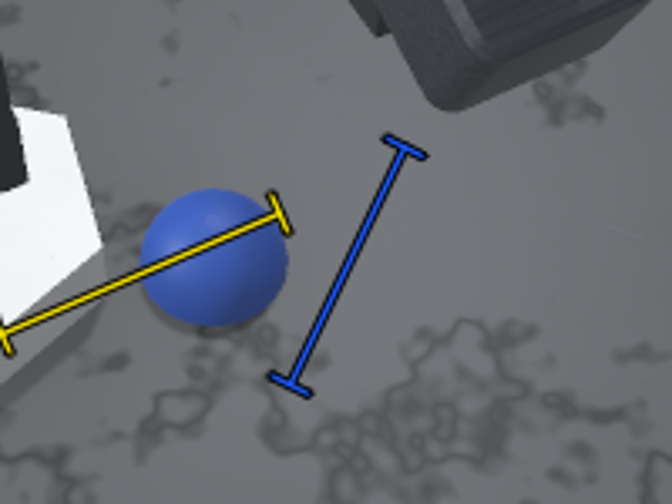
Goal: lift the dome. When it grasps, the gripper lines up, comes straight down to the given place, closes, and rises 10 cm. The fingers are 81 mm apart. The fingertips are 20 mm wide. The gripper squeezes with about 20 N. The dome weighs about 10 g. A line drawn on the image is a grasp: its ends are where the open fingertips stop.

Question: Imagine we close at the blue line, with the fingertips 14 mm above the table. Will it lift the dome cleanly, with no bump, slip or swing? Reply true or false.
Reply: false
